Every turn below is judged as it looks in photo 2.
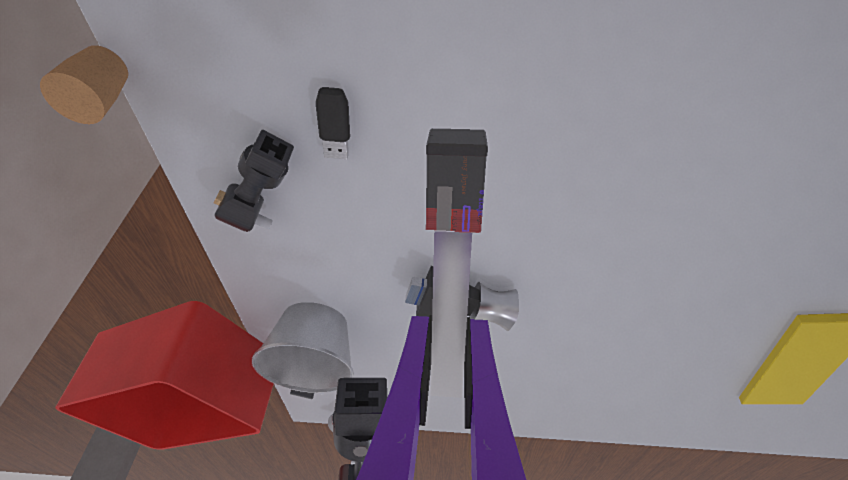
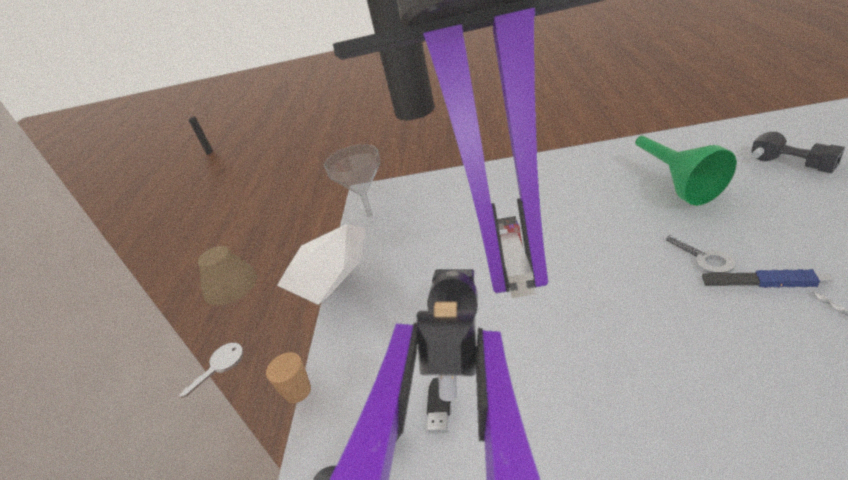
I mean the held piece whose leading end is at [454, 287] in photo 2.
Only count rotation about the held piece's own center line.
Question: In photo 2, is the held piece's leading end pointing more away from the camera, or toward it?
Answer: Away
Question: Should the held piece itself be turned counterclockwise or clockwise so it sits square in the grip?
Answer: Clockwise
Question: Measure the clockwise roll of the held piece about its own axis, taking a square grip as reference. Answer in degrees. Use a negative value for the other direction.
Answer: -5.4
